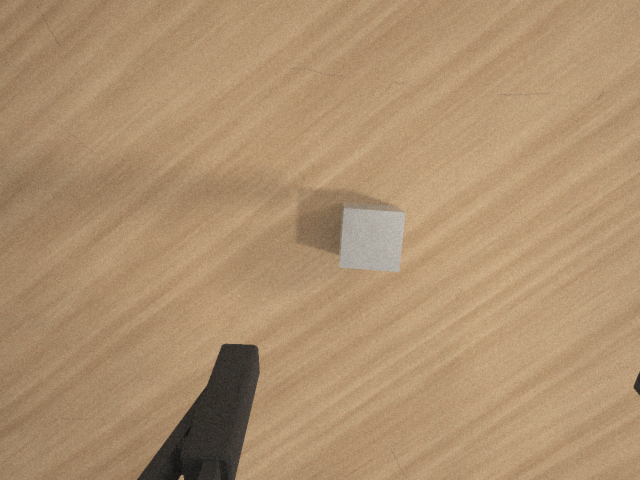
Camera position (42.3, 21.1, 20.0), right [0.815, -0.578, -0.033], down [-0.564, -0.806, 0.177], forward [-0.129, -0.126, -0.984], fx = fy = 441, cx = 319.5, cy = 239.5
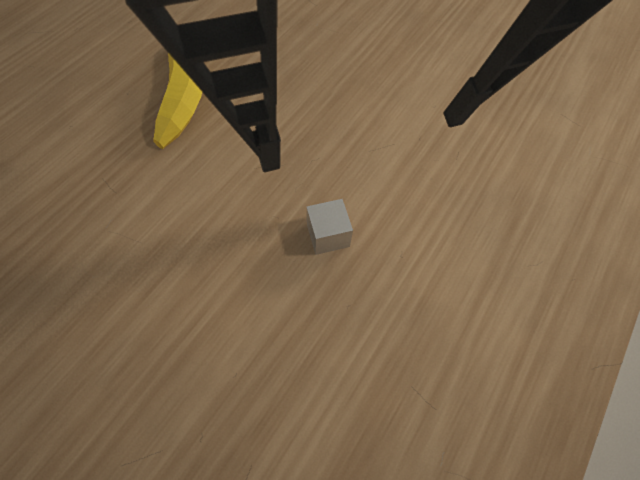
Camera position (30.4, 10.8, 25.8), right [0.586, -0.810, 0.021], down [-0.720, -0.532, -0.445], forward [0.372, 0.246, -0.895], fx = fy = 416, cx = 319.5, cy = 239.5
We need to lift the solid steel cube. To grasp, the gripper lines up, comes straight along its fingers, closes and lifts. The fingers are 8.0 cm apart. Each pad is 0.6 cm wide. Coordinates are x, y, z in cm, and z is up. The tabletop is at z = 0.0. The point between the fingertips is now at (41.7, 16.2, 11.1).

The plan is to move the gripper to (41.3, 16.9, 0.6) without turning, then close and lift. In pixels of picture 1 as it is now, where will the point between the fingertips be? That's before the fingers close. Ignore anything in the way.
(370, 250)

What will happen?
It's held firmly, and lifts cleanly.

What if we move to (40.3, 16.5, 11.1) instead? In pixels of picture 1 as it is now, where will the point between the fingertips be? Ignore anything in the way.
(382, 390)

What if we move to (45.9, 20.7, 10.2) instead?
(486, 75)

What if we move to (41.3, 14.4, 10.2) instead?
(462, 418)

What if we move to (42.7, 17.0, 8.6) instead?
(436, 281)

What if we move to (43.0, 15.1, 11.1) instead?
(522, 373)

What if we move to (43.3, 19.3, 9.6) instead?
(414, 198)

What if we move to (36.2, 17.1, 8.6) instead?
(240, 404)
